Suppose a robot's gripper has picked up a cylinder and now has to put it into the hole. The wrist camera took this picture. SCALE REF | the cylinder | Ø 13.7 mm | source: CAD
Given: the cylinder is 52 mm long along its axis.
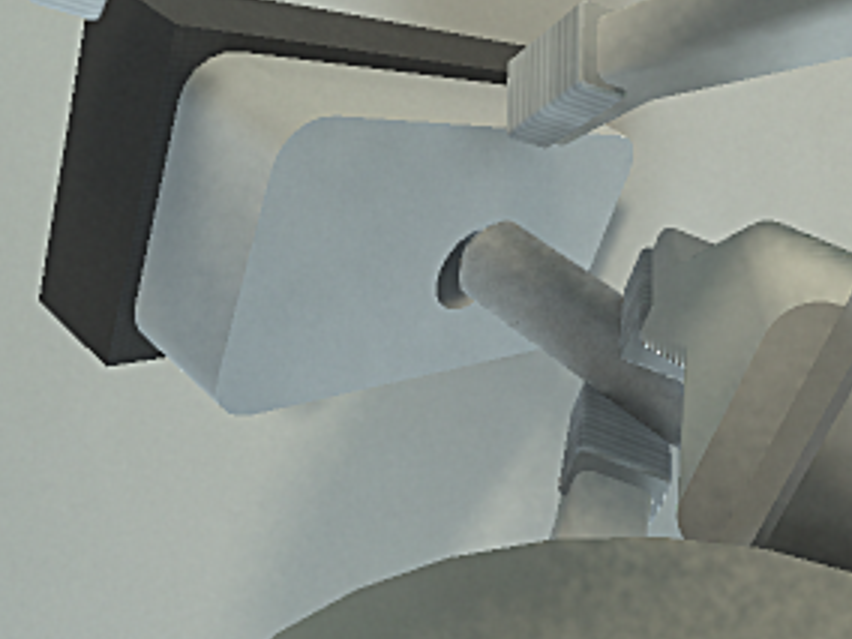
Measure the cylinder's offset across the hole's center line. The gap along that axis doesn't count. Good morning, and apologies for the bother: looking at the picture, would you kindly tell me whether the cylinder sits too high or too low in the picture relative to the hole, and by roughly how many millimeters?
Too high, by 3.3 mm
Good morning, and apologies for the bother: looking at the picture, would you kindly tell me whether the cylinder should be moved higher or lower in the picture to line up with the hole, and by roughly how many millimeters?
Lower, by 3.3 mm
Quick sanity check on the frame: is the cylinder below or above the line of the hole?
Above
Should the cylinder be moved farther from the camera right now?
Yes
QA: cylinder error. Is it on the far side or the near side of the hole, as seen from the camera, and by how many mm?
Near side, 20.8 mm
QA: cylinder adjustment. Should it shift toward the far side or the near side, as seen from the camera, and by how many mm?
Far side, 20.8 mm
